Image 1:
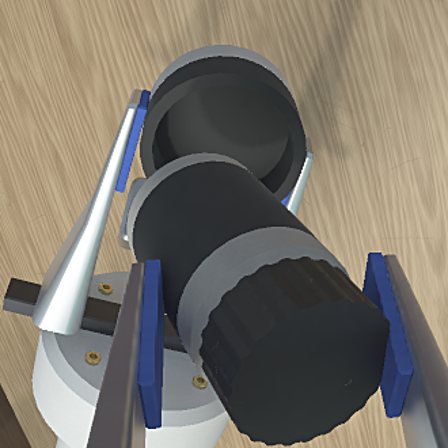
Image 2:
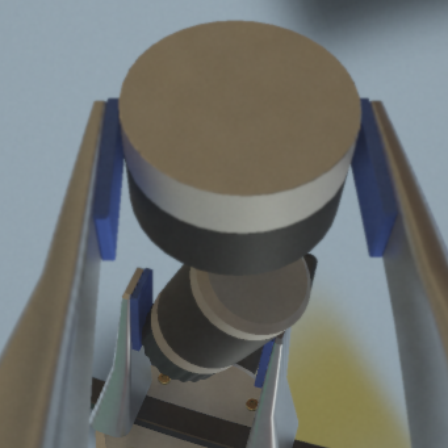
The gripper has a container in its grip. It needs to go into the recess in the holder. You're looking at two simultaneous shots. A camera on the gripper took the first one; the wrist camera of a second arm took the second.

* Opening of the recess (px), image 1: (223, 152)
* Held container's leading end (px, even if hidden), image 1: (192, 215)
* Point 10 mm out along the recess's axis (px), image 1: (224, 170)
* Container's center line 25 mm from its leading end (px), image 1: (240, 278)
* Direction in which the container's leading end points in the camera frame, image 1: [-0.38, -0.49, 0.78]
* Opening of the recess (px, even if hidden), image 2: (234, 183)
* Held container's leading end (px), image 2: (258, 272)
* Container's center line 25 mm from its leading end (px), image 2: (220, 307)
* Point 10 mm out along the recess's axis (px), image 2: (232, 213)
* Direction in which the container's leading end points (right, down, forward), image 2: [0.34, -0.56, -0.76]
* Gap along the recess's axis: 31.8 mm
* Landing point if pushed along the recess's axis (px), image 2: (270, 189)
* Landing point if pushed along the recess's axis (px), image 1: (194, 150)

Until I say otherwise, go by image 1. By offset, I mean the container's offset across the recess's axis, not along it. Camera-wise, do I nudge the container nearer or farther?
farther

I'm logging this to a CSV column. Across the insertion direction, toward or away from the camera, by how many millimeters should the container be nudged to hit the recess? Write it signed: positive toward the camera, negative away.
-0.6

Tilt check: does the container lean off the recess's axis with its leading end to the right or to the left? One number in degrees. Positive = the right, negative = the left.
-20.3

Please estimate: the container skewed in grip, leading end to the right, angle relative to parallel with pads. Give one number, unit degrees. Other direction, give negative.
-20.3

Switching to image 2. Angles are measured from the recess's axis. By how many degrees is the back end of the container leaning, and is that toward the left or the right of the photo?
19.7°, toward the left.

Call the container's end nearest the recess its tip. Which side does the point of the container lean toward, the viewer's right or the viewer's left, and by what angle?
The viewer's right, 19.7°
